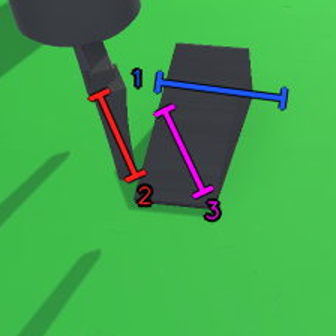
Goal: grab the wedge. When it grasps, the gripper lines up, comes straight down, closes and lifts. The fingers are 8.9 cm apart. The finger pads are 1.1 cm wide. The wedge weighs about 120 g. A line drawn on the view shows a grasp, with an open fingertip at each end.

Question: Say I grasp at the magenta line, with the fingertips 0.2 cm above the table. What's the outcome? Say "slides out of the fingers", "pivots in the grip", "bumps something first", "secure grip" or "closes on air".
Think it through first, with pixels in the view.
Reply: Open fingertips: [164, 110] and [203, 192]
Way in: a finger hits the wedge at [209, 184].
Answer: bumps something first
